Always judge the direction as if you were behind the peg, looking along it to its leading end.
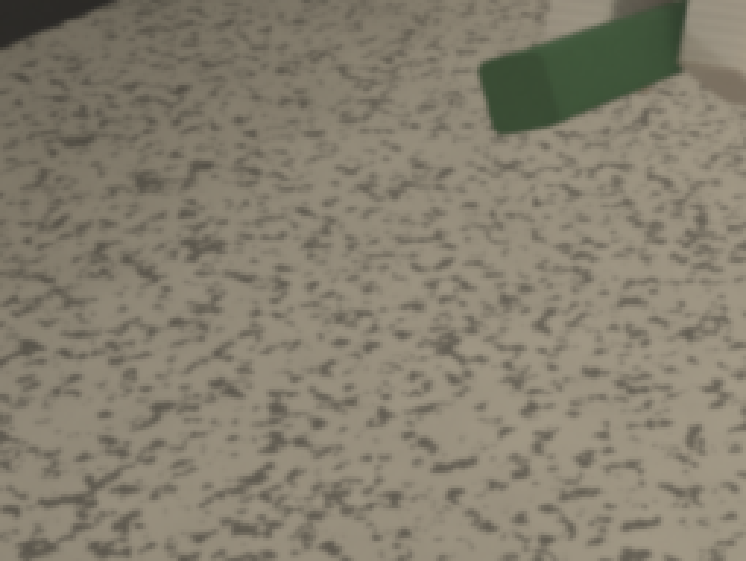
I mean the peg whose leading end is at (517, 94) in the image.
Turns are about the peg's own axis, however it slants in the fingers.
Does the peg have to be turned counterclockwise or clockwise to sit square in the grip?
Counterclockwise

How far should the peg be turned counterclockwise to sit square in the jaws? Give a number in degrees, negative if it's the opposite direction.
17
